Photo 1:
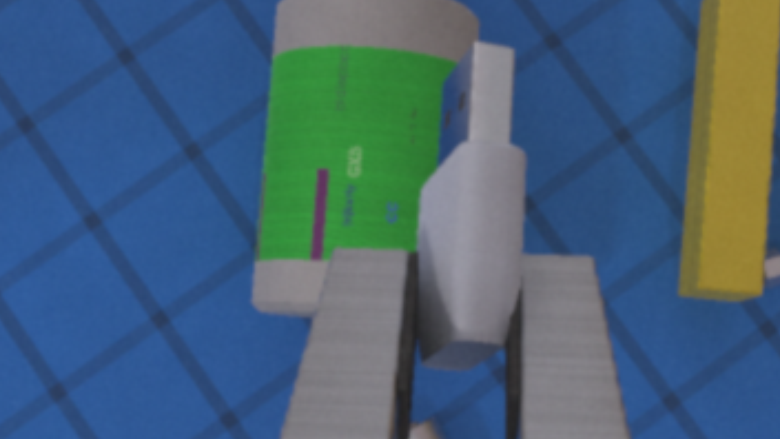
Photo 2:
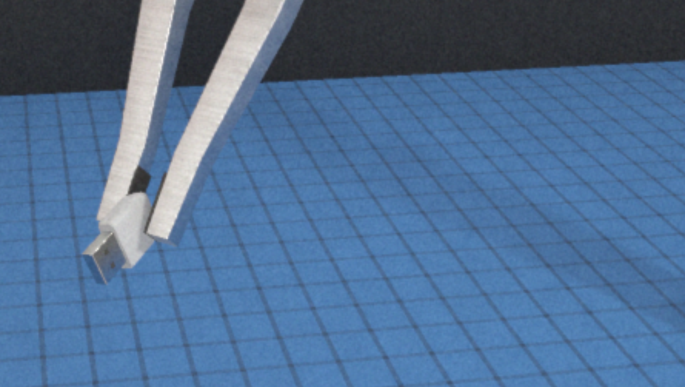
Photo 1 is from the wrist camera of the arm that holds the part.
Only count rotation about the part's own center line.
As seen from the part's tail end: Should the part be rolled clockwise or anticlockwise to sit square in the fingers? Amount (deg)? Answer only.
16 degrees anticlockwise
